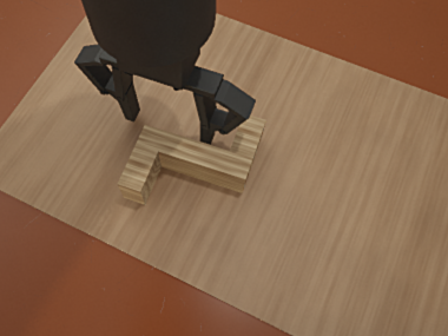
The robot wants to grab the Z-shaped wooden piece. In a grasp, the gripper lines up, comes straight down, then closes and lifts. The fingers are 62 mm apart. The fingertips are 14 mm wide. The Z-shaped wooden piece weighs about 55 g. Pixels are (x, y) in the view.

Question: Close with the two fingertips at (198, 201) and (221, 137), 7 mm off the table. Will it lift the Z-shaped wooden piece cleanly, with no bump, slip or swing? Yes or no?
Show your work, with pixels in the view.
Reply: Way in: clear.
The fingers overlap it by 22 mm from their tips.
Width at the pads: 18 mm
Once gripped, the pads press on it head-on.
Weight: about 55 g
Center of mass: (194, 159), 14 mm horizontally from the middle of where it's gripped
The pads can hold that.
Answer: Yes
